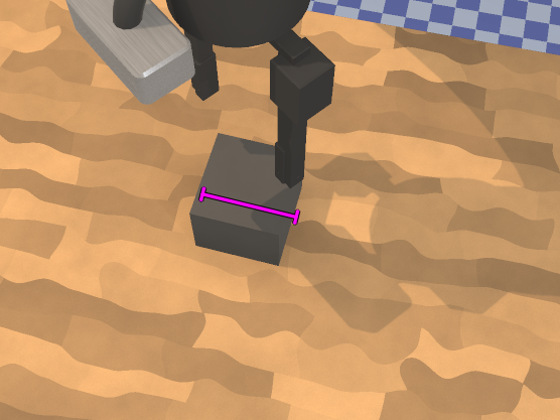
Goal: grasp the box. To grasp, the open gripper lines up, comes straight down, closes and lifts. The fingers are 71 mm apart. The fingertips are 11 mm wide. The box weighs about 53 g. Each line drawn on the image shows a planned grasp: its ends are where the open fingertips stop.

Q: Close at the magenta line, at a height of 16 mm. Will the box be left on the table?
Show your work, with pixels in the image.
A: Open fingertips: (202, 194) and (296, 217)
Way in: clear.
The fingers overlap it by 34 mm from their tips.
Width at the pads: 62 mm
Once gripped, the pads press on it head-on.
Weight: about 53 g
Center of mass: (248, 200), 1 mm horizontally from the middle of where it's gripped
The pads can hold that.
Answer: No
